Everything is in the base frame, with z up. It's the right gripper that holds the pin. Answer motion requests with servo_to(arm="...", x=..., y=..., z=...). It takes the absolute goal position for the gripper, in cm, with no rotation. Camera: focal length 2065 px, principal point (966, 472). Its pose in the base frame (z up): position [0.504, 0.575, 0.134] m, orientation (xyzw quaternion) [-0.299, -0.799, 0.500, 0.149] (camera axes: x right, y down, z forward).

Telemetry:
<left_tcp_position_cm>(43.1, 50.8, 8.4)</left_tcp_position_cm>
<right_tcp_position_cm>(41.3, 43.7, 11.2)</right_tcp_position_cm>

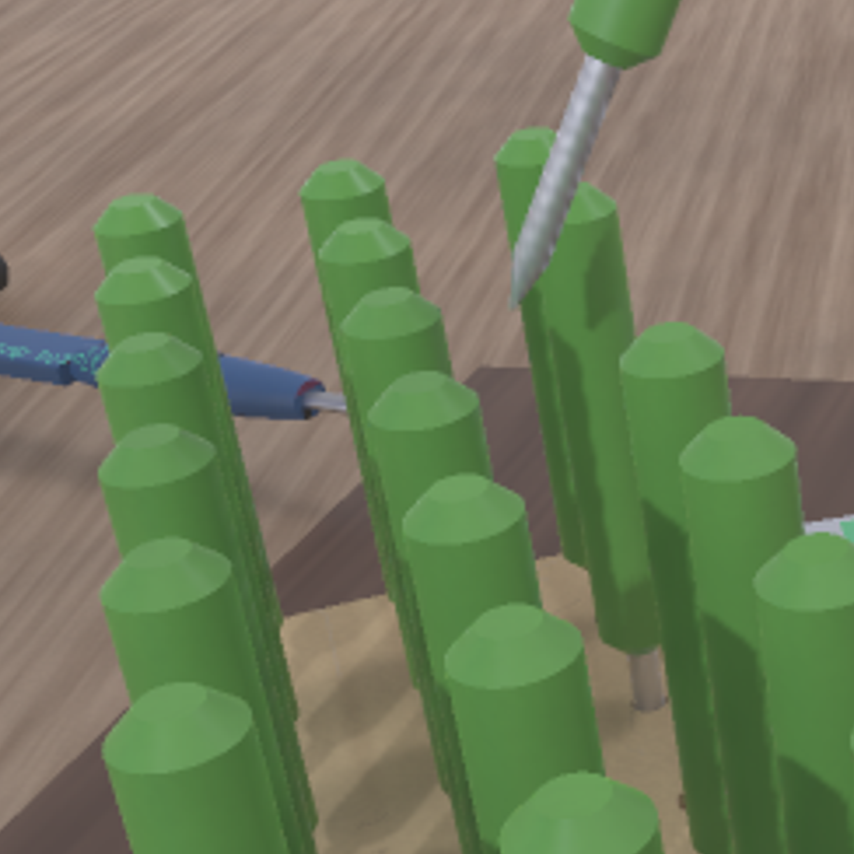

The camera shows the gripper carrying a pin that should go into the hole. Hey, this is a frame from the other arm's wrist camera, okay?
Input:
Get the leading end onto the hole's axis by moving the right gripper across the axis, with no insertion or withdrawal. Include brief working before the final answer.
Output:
Now at (41.3, 43.7, 11.2)
Move by (-0.6, 0.7, 0.0)
x: 41.3 - 0.6 = 40.7
y: 43.7 + 0.7 = 44.4
z: 11.2 + 0.0 = 11.2
Final answer: servo_to(arm="right", x=40.7, y=44.4, z=11.2)
